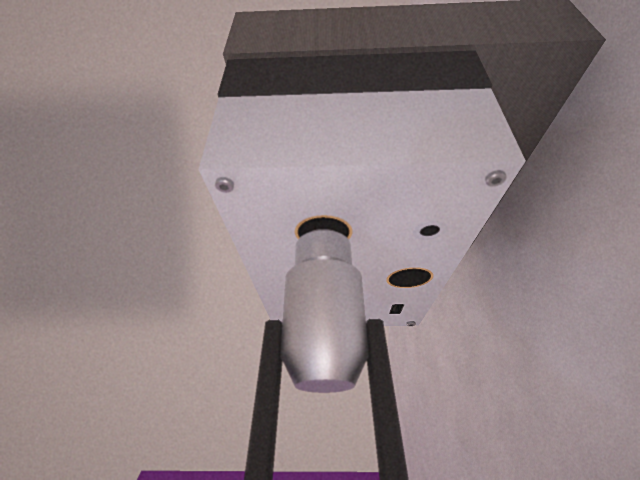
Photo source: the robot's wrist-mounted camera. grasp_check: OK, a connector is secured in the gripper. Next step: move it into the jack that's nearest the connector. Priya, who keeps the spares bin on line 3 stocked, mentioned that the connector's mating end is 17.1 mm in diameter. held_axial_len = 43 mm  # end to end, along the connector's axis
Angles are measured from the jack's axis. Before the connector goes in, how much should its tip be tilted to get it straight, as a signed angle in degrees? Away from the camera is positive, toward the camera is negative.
-3°
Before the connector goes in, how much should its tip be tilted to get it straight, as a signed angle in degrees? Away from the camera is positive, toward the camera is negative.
-3°
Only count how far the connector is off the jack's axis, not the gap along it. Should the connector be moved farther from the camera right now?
Yes
